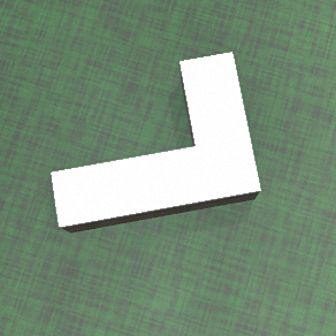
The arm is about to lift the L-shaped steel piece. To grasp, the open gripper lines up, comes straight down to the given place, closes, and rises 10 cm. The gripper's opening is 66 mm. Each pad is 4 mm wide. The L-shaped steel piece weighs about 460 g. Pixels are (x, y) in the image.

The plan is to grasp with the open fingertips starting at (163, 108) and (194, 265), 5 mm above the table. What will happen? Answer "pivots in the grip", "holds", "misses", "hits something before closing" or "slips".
holds
